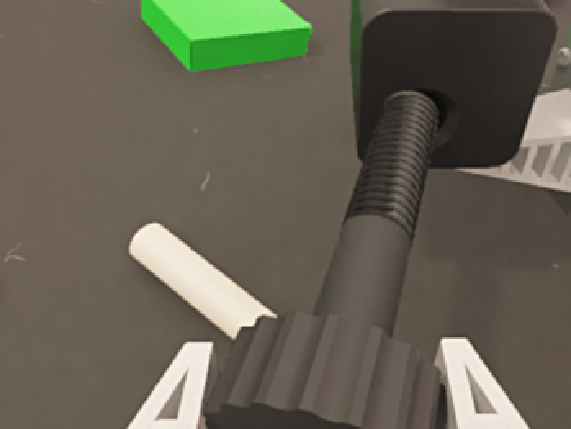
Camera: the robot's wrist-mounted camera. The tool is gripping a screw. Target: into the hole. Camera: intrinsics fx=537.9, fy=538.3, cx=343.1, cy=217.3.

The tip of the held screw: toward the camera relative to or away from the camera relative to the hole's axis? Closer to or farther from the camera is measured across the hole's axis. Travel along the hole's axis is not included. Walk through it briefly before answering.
Tip at (409, 114), hole at (418, 122)
Gap along the axis ≈ 2.0 mm
Pushed straight in, it lands at (408, 108)
Its miss has a component of 15.9 px toward the camera
Scale that way ≈ 3.89 px/mm
Offset = 15.9 / 3.89 = 4.1 mm
=> toward
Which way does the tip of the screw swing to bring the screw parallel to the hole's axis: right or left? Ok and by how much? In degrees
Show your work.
Tip at (409, 114)
50 mm back along its center line: (353, 320)
If it were straight, that would be at (449, 328)
The difference has a component of 92.3 px left
At about 7.11 px/mm, that's 92.3 / 7.11 = 13.0 mm
Its tail end leans asin(13.0 / 50) = 15° that way, so its tip points right
=> left, 15 deg
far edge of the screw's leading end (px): (413, 137)
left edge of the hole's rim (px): (389, 129)
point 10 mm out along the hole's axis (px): (425, 153)
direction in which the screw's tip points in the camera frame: [0.24, -0.71, 0.66]
